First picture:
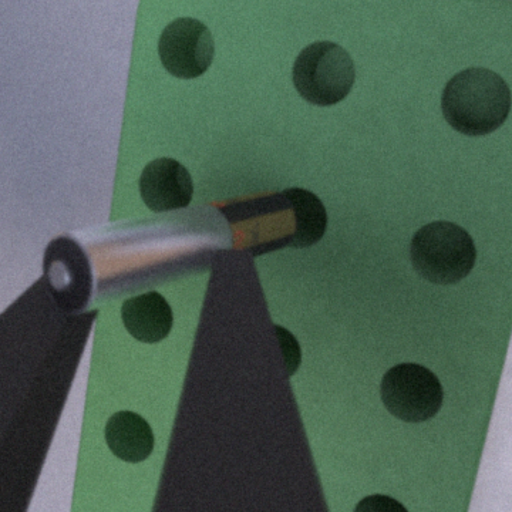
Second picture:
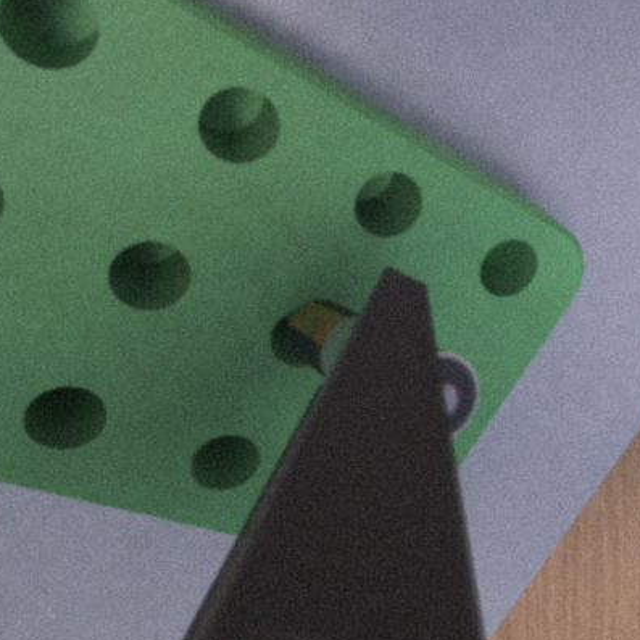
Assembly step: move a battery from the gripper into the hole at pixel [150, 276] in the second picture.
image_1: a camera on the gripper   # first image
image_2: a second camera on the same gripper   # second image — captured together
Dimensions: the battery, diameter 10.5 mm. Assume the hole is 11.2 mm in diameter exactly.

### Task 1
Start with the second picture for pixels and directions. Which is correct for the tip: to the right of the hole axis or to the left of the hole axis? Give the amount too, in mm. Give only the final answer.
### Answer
right, 21 mm

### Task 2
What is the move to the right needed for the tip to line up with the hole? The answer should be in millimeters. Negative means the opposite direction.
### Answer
-21

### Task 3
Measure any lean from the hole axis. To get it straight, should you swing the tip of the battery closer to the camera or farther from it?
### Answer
closer

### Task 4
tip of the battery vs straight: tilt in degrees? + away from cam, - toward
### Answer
+16°

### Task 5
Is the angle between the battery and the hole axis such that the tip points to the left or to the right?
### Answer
left

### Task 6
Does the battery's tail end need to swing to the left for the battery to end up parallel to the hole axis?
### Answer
yes

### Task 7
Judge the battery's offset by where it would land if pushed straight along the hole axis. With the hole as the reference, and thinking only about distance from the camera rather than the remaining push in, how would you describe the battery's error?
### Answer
Further from the camera than the target
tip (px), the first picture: (274, 219)
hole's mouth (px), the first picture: (272, 352)
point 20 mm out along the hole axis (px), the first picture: (235, 398)
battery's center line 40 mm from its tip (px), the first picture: (91, 267)
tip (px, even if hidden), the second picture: (318, 331)
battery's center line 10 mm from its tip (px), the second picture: (338, 343)
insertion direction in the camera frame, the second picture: [-0.39, -0.39, 0.83]
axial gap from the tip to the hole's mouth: 4 mm
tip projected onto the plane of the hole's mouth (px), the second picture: (313, 320)
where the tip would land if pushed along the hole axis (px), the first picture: (280, 216)
